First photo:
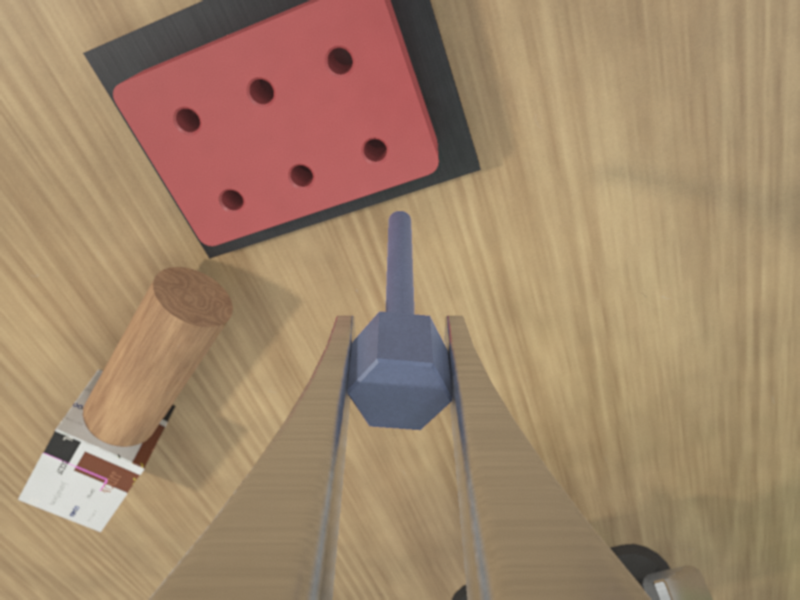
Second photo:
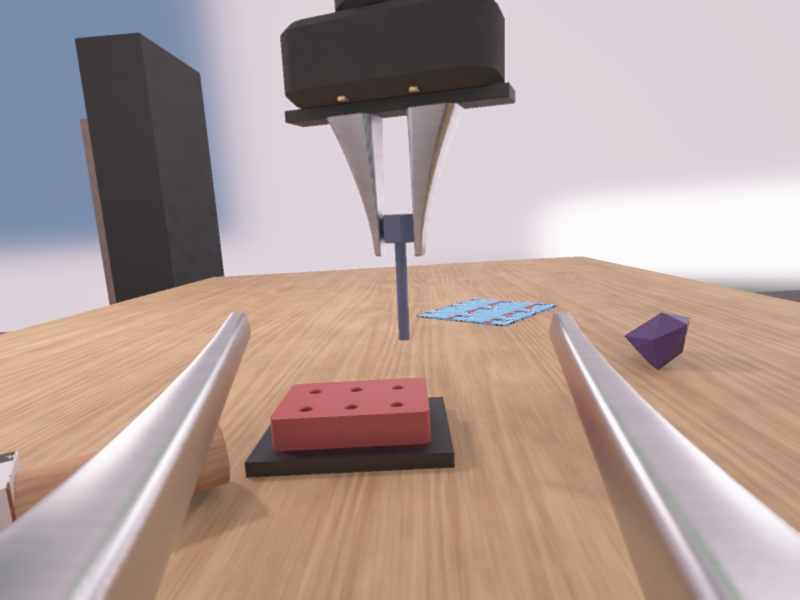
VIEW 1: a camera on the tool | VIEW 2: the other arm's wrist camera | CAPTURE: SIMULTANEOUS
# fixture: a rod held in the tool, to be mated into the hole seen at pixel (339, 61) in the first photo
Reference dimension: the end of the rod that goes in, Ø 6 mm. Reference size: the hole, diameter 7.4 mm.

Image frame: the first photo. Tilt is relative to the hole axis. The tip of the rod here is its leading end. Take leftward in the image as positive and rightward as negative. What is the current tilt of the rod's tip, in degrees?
2.2°

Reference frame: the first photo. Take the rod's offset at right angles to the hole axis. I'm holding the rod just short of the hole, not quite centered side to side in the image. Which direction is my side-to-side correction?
Leftward.

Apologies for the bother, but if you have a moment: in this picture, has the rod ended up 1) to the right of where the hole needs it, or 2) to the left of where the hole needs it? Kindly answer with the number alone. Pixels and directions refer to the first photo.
1

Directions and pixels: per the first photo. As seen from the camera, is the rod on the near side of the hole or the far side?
far

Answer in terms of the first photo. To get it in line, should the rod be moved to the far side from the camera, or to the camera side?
To the camera side, 25.4 mm.
